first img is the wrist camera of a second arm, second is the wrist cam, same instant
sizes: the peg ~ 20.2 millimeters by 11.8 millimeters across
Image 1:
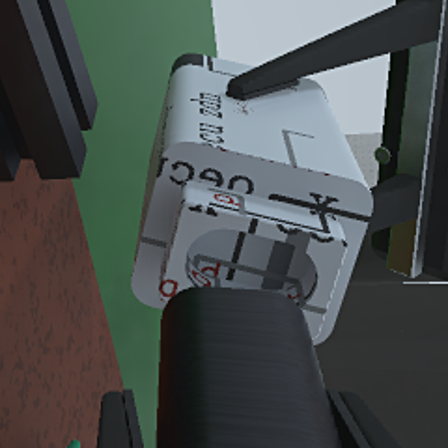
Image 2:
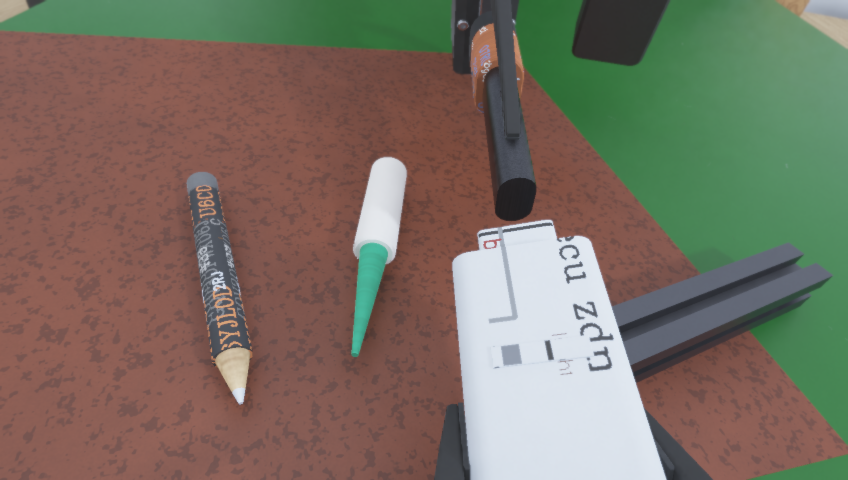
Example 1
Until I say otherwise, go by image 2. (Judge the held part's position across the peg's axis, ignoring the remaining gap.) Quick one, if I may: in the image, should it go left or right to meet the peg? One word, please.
right
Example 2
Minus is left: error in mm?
-1.7 mm
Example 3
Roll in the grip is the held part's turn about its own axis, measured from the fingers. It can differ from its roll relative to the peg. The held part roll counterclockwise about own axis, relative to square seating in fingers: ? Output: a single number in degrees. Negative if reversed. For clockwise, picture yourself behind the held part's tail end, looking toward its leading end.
11
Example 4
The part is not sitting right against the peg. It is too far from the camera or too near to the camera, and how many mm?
Too near to the camera, by 4.8 mm.
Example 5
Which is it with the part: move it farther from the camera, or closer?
Move it farther from the camera, 4.8 mm.
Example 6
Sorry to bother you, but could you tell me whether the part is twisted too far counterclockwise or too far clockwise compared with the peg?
Counterclockwise
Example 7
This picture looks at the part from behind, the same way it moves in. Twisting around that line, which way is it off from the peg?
Counterclockwise.
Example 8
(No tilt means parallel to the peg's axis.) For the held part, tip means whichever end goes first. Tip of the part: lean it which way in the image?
Right
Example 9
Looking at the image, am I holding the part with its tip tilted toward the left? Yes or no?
Yes
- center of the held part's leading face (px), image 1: [250, 272]
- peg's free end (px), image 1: [233, 326]
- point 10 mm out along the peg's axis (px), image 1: [229, 294]
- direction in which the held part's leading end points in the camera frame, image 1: [-0.18, 0.28, -0.94]
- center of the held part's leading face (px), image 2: [517, 255]
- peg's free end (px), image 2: [515, 200]
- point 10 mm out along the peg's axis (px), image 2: [519, 225]
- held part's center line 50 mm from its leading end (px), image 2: [554, 447]
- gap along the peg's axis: 24.1 mm
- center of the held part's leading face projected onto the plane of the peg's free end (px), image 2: [508, 191]
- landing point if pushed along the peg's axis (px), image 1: [263, 346]
